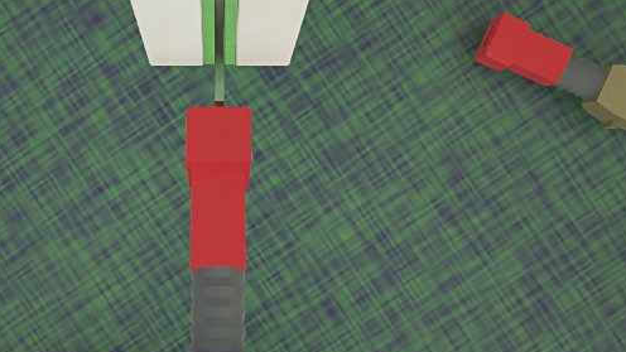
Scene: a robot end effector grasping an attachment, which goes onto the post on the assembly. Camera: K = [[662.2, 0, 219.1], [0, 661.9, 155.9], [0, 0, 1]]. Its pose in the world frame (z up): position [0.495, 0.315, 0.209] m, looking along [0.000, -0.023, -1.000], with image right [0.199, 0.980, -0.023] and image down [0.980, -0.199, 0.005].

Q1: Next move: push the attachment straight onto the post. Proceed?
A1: Yes. It's lined up and straight, so slide it straight on.

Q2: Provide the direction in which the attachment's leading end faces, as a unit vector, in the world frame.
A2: [-0.92, 0.18, -0.35]

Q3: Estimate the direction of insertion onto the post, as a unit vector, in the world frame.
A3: [-0.92, 0.18, -0.35]

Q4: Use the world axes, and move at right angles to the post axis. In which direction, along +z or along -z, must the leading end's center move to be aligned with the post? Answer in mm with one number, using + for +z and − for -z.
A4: -0.2

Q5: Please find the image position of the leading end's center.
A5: (218, 124)

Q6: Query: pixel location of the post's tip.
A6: (219, 109)

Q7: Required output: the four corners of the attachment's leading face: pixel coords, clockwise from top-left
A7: (186, 105), (251, 106), (247, 141), (190, 141)

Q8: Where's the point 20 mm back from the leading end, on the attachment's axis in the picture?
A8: (218, 250)

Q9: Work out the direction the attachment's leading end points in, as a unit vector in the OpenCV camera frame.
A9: [0.00, -0.94, 0.34]

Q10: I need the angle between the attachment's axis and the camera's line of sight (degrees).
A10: 67

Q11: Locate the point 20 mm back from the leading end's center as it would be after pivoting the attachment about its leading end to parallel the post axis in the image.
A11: (218, 250)

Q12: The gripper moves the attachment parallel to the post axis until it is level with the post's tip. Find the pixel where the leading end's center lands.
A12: (218, 108)

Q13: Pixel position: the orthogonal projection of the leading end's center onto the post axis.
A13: (219, 125)
